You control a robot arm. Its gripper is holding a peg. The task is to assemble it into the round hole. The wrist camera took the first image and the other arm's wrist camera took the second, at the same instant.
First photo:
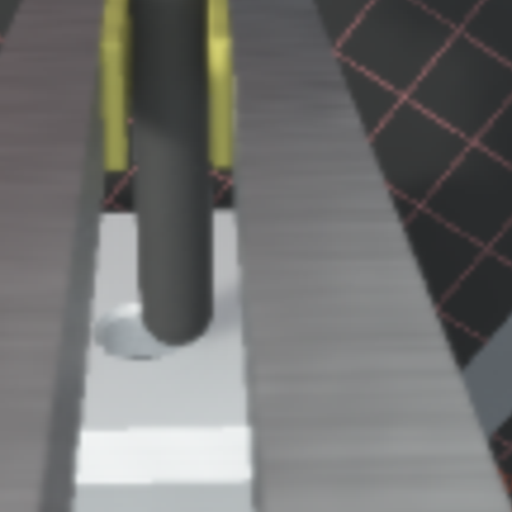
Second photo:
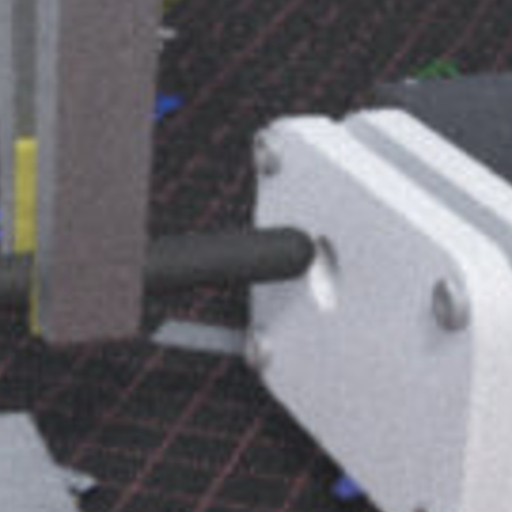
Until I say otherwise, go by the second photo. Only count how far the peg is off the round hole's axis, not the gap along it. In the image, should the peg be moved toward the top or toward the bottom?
Bottom
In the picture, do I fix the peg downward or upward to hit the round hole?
Fix it downward in the picture.
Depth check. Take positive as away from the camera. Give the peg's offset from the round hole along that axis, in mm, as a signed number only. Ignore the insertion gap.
+2.7
